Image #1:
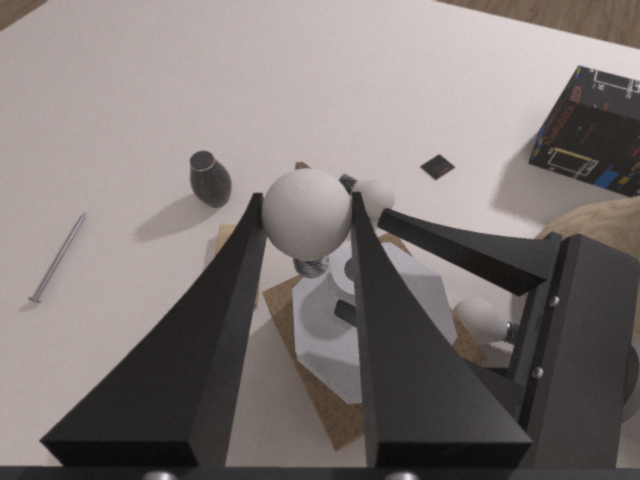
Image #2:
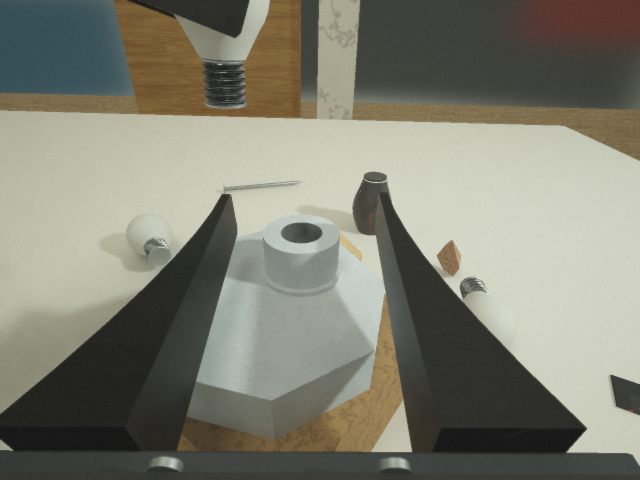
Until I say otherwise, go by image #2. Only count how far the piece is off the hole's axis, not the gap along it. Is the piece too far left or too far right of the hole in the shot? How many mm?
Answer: Left, 23.4 mm
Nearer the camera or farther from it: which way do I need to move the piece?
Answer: Nearer the camera.
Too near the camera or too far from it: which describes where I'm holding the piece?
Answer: Too far from it.
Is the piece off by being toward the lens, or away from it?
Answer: Away from the lens, 15.5 mm.
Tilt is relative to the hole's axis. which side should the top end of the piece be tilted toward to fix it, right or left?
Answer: left
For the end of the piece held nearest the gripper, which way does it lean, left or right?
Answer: right
